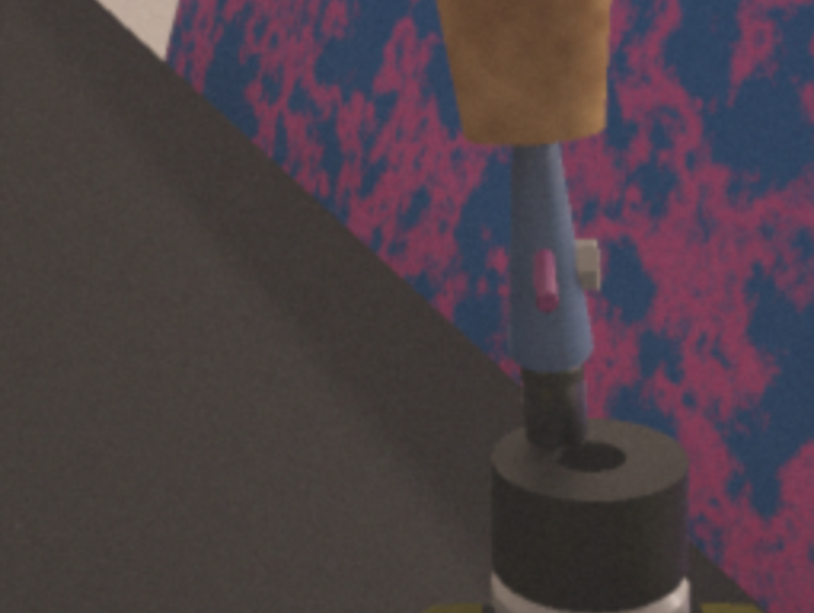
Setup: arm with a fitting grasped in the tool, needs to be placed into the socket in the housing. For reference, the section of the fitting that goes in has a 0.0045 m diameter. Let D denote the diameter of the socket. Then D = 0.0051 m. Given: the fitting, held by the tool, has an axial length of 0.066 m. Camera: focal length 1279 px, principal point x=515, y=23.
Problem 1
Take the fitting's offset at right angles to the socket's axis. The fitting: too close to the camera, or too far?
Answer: Too far
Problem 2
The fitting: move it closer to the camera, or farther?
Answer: Closer
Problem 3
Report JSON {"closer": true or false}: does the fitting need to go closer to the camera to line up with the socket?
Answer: {"closer": true}
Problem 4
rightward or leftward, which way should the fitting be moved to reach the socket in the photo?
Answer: rightward
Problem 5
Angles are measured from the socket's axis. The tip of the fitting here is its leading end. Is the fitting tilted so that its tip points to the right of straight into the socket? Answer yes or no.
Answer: yes
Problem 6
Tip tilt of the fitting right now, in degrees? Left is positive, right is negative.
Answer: -4°
